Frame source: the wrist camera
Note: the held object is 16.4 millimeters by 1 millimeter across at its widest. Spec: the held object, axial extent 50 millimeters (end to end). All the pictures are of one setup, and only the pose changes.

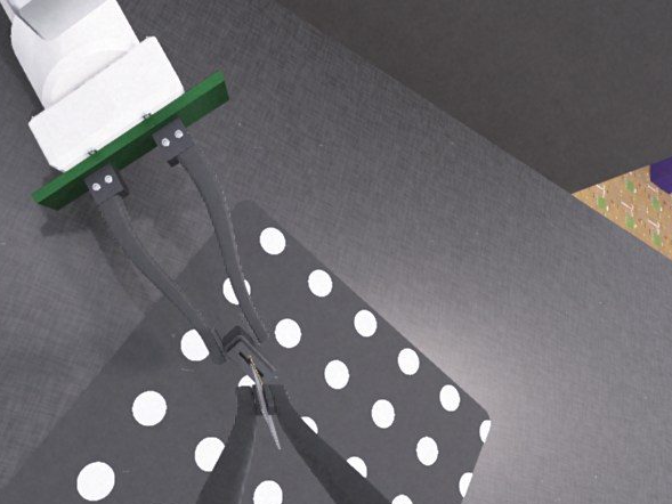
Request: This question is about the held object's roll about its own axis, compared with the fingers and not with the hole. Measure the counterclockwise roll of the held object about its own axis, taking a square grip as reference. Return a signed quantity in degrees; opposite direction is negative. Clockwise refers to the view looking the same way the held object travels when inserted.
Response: +21
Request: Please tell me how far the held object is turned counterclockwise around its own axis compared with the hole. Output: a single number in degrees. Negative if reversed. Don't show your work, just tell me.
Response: -20
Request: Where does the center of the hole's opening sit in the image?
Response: (250, 364)

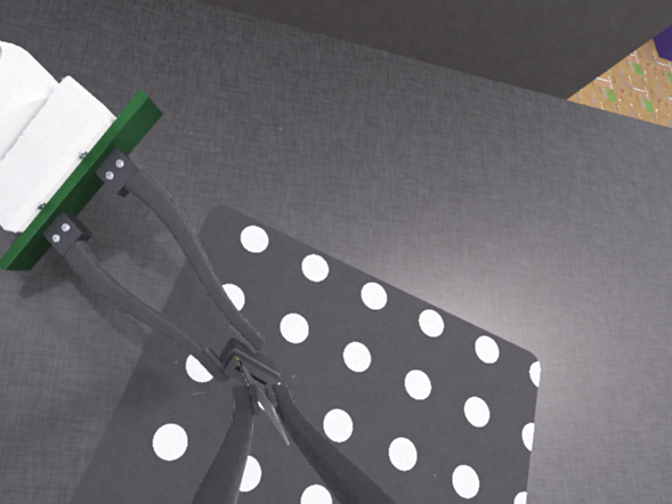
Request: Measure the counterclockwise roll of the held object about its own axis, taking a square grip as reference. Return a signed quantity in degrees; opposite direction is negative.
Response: +21
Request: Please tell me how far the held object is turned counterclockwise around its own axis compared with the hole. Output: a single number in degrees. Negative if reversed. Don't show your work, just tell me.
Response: -36
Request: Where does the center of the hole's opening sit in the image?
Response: (251, 376)

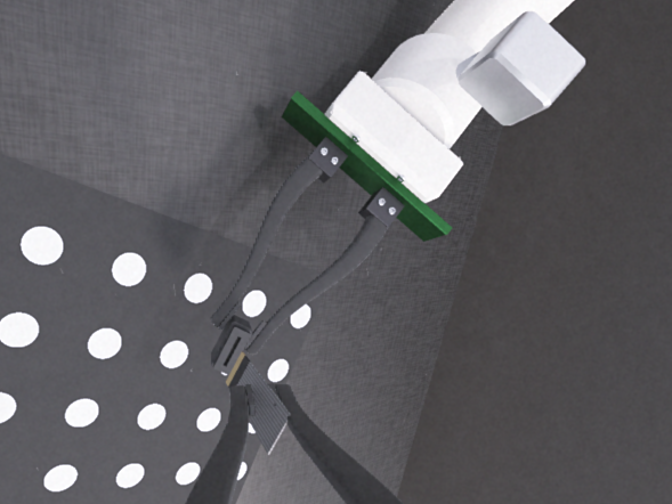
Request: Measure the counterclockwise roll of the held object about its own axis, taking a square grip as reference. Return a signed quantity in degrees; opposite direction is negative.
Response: -29
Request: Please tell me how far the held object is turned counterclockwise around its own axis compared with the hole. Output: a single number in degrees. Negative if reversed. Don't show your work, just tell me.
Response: 0
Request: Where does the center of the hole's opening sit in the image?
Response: (232, 351)

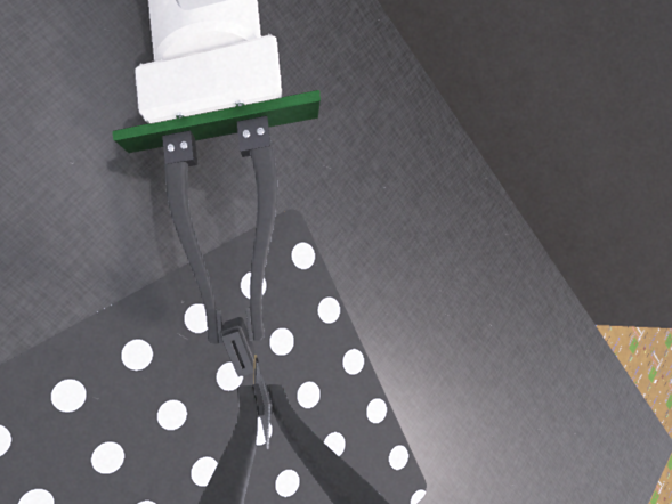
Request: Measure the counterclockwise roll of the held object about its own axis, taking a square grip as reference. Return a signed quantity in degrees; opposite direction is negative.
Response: -3
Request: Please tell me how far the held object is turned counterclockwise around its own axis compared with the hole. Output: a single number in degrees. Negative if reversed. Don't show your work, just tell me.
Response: -22
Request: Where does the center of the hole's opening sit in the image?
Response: (238, 354)

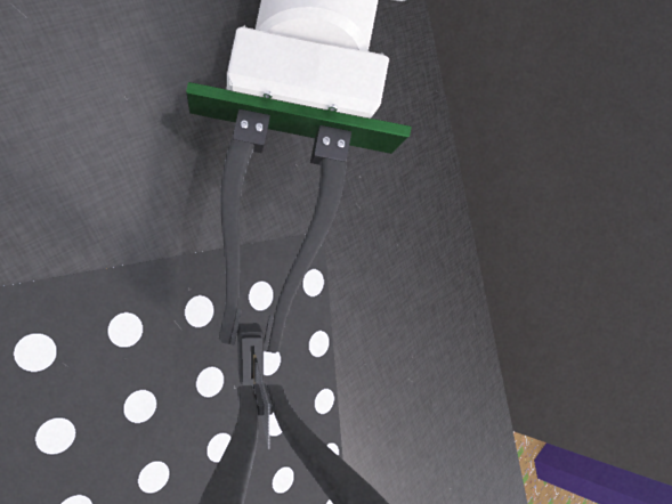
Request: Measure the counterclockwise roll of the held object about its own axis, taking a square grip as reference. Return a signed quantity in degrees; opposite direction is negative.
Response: 0
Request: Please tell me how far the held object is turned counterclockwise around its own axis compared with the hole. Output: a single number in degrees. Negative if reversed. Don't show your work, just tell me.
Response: 0
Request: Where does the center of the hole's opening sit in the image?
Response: (252, 362)

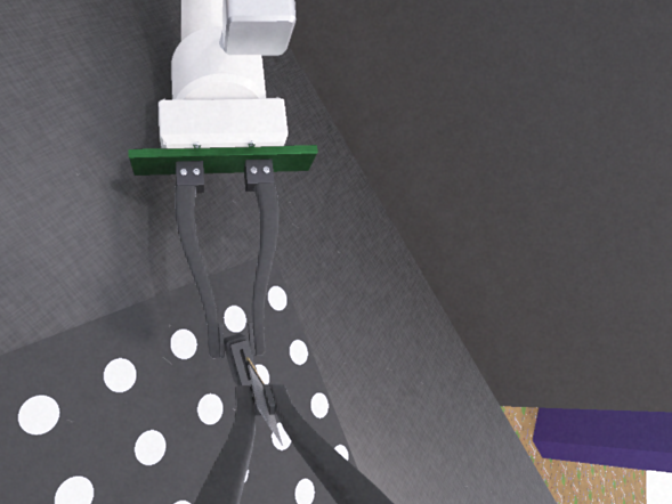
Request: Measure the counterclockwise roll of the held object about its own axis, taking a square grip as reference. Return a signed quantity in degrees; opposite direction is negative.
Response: +30
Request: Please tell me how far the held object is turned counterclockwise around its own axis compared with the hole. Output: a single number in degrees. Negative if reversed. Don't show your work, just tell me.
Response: +16
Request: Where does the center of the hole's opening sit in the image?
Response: (245, 364)

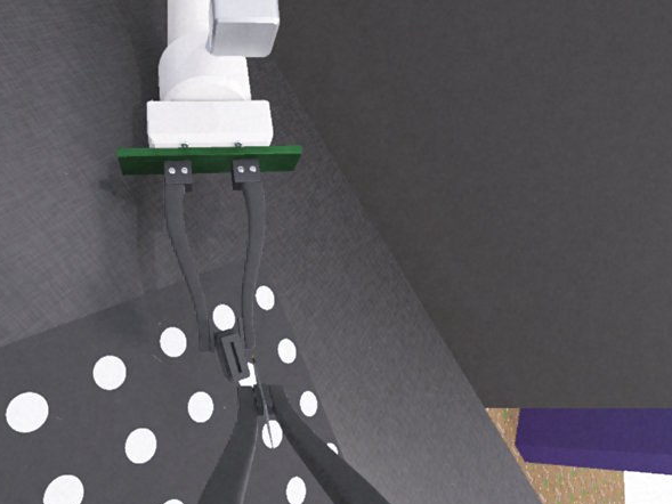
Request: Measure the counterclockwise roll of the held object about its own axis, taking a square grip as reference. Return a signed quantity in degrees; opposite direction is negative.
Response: +8
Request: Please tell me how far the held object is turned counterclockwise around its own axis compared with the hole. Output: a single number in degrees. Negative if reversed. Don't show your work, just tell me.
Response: -5
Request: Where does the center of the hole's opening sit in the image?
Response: (236, 357)

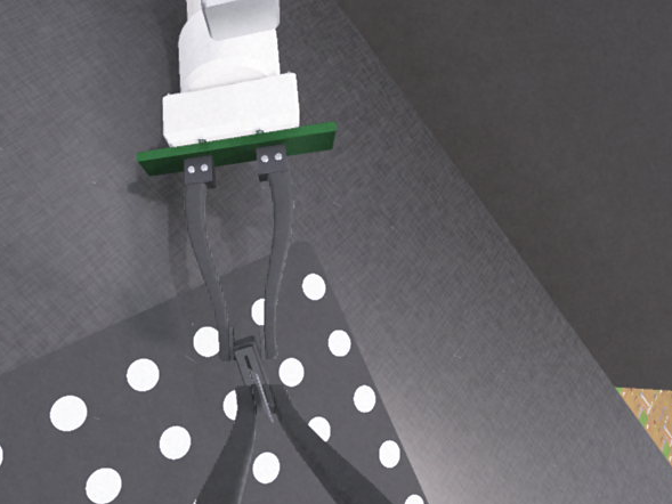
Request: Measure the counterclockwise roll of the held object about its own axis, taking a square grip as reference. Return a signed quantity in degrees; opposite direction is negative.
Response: +16
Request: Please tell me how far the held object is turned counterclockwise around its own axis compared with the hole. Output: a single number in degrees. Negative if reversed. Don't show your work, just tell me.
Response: 0
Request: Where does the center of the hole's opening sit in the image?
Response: (250, 371)
